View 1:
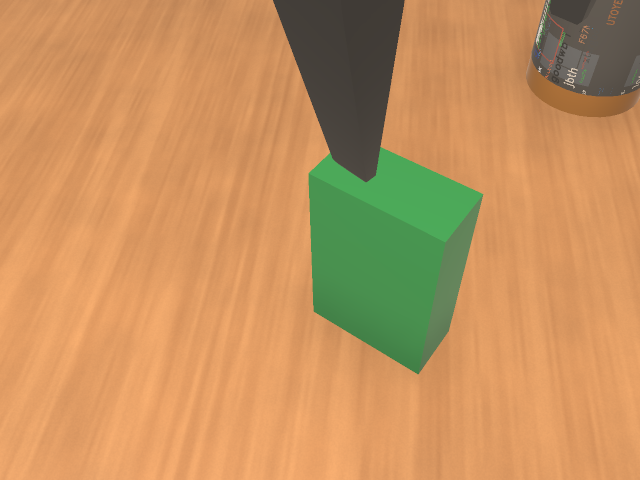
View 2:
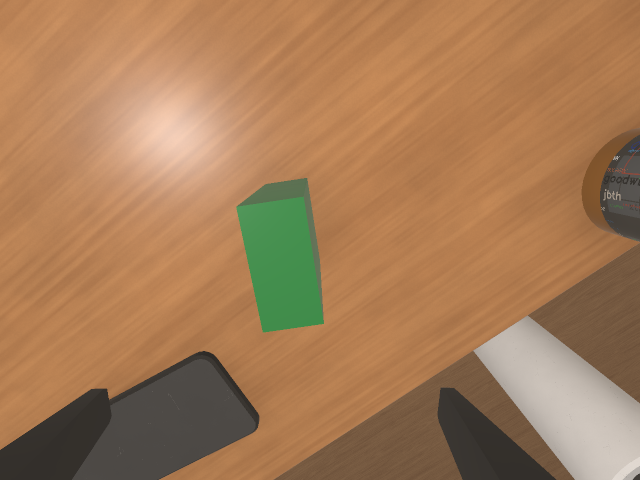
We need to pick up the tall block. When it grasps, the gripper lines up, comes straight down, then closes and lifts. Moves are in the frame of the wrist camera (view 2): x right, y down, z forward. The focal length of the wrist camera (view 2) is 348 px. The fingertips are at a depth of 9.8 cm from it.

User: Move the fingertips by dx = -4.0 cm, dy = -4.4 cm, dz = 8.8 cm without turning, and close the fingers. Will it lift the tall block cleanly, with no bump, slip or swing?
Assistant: No.

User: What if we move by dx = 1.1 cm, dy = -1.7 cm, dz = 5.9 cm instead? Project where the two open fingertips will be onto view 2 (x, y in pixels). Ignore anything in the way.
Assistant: (213, 303) and (417, 304)

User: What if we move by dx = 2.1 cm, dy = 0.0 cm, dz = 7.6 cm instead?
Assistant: (244, 331) and (429, 331)

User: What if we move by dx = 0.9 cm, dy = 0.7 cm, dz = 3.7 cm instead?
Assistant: (190, 375) and (430, 375)
